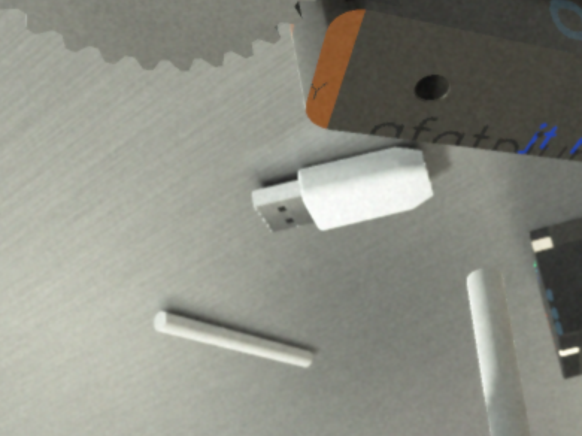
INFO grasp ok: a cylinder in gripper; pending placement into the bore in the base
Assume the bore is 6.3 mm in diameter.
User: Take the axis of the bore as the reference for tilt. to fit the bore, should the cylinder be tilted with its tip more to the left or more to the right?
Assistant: left
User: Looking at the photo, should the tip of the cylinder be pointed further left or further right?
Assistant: It should be pointed further left.
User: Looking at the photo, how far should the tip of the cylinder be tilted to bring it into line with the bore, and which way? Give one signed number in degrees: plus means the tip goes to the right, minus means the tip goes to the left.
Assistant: -4.0°
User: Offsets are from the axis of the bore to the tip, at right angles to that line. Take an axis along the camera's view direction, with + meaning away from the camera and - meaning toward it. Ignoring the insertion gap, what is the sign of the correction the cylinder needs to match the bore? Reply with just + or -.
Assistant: +
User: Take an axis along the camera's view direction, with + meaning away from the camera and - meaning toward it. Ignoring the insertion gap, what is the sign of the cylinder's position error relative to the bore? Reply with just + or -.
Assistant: -
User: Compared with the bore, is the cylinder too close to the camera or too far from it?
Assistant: Too close
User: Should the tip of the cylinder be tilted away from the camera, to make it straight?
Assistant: No
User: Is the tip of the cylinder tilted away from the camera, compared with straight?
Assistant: Yes
